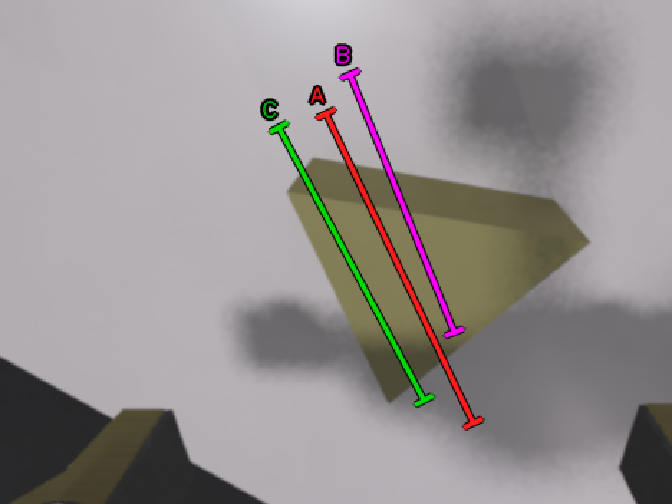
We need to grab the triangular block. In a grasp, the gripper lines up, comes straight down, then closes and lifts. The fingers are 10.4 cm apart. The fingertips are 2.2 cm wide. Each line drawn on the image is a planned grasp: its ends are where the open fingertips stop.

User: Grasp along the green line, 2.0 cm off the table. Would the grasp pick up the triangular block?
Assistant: Yes.
